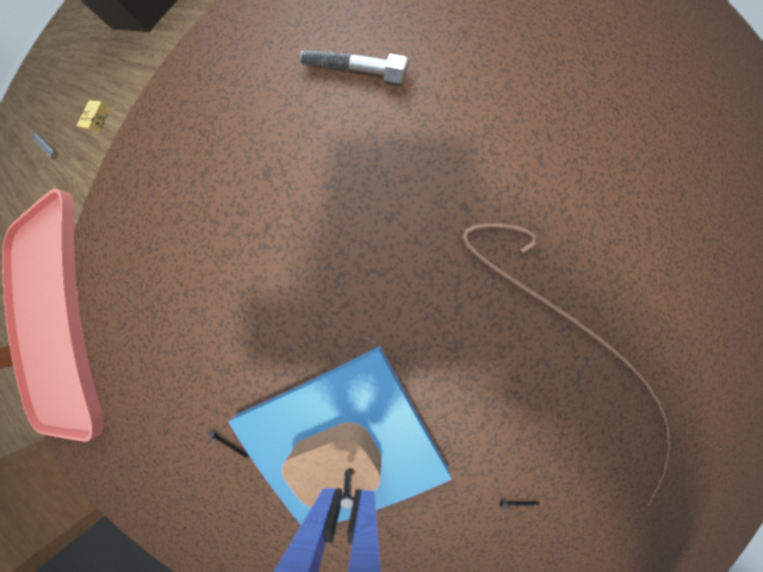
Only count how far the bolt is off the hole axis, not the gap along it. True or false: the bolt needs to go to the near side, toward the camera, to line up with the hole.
False
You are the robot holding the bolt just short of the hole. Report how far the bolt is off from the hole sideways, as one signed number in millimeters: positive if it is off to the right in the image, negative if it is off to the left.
-1.0 mm
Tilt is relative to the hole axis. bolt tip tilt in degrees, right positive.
-5
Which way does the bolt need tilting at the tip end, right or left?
Right
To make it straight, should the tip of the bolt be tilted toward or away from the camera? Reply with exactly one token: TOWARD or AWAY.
TOWARD
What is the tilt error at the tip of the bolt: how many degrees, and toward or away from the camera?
9° away from the camera
